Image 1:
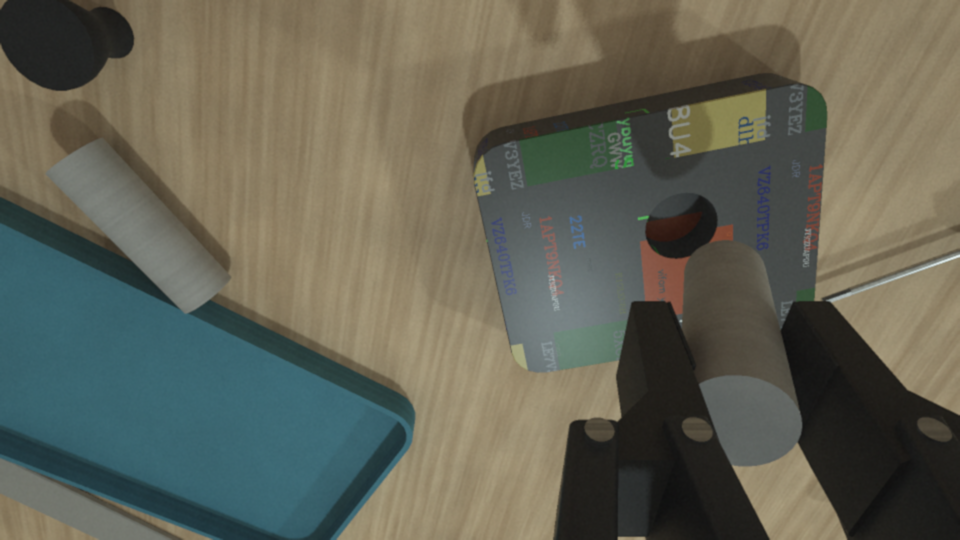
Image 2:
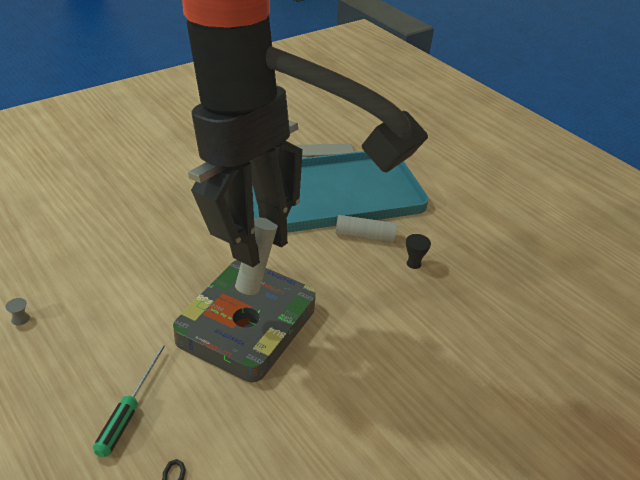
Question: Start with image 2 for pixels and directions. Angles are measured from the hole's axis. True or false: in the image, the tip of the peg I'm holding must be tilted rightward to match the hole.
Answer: True
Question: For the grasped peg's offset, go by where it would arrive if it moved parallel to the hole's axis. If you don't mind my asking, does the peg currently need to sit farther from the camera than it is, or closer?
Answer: farther
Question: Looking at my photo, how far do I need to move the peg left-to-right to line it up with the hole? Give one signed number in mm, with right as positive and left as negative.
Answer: -1.0 mm
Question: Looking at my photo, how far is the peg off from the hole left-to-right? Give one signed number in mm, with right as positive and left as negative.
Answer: +1.0 mm
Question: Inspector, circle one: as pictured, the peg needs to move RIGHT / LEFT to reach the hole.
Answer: Left
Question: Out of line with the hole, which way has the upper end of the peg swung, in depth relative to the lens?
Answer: Away from the lens
